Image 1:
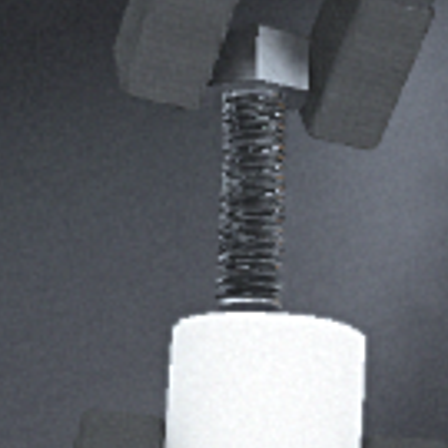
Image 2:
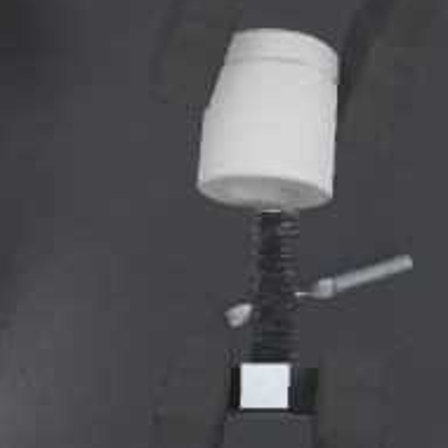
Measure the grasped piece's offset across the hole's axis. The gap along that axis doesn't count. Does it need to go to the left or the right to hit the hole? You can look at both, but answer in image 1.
right
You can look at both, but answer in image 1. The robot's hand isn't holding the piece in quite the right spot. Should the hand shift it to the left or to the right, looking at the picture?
It should shift it to the right.
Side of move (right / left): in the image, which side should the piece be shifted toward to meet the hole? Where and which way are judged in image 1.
Right
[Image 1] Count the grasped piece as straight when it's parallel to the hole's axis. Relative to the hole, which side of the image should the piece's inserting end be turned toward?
Left
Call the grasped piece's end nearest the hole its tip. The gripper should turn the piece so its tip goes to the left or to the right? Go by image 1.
So the tip goes to the left.
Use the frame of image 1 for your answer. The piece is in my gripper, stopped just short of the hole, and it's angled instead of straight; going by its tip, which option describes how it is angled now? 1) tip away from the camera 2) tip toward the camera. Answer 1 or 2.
1
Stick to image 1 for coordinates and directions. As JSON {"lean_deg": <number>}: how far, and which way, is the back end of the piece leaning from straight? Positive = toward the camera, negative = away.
{"lean_deg": 3.4}
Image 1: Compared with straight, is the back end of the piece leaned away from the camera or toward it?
Toward the camera
